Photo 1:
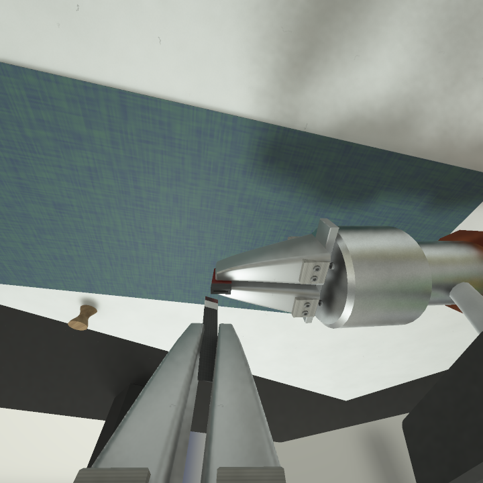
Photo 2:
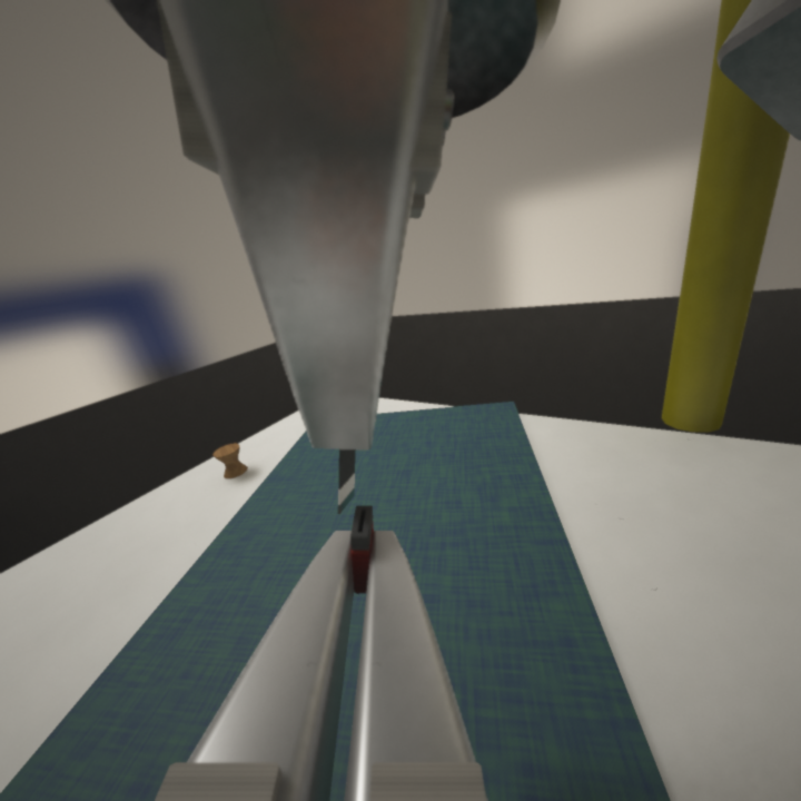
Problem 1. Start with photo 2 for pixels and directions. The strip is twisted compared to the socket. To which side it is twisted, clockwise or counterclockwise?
Clockwise
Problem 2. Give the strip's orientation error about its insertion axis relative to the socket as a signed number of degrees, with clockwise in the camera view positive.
22.3°
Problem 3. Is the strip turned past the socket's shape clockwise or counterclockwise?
clockwise
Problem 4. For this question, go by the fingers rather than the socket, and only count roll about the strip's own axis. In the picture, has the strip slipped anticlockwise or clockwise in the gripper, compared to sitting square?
clockwise
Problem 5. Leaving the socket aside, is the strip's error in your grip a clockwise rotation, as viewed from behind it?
Yes
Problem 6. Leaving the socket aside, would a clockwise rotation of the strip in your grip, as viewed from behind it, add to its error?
Yes
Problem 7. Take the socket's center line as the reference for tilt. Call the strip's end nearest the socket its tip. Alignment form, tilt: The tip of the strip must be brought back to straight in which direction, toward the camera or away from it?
The tip must be brought back 6.2° toward the camera.
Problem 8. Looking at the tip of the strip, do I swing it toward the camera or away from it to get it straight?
Toward
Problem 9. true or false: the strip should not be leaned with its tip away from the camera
true
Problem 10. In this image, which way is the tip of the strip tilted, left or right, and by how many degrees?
Left, 4.6 degrees
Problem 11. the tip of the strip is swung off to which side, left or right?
left
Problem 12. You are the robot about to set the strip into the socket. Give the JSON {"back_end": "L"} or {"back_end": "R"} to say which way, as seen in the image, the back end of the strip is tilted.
{"back_end": "R"}
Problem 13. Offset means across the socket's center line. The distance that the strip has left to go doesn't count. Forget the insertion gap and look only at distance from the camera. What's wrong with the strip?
Too far from the camera.
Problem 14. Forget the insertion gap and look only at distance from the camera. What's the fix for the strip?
Move it toward the camera.
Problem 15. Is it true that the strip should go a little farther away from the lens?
No
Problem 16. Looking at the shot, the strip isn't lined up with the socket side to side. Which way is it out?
Left
